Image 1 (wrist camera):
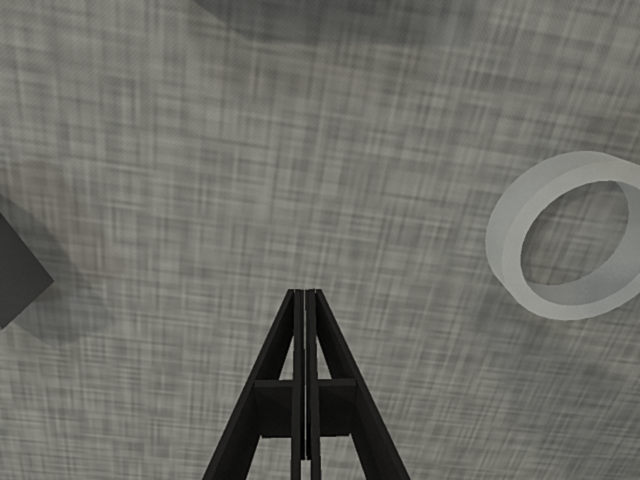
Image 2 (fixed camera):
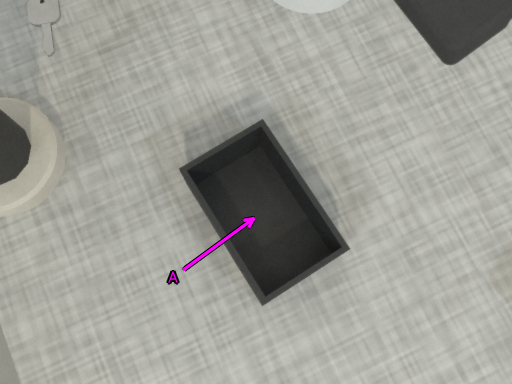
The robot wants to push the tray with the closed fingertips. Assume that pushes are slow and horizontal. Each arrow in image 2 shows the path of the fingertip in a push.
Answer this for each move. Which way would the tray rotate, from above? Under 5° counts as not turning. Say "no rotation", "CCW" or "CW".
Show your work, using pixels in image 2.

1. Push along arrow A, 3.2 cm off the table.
Center of mass: (262, 215)
Path: (184, 269) to (253, 218)
The line of the push goes through the center of mass.
That leaves almost no lever to turn it.
Answer: no rotation
